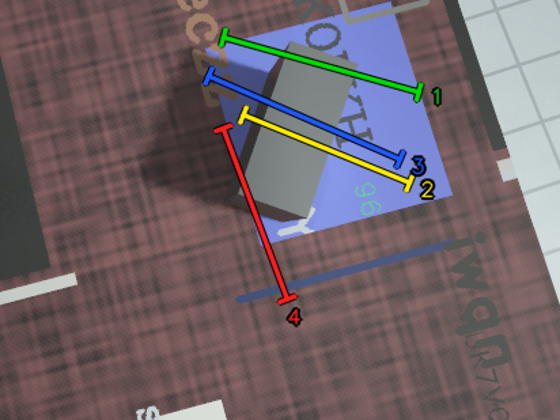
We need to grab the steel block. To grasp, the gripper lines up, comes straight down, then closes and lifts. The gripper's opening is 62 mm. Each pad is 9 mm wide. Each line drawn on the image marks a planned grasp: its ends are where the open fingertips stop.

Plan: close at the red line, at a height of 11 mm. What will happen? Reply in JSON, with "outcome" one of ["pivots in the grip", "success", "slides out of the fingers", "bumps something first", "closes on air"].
{"outcome": "slides out of the fingers"}
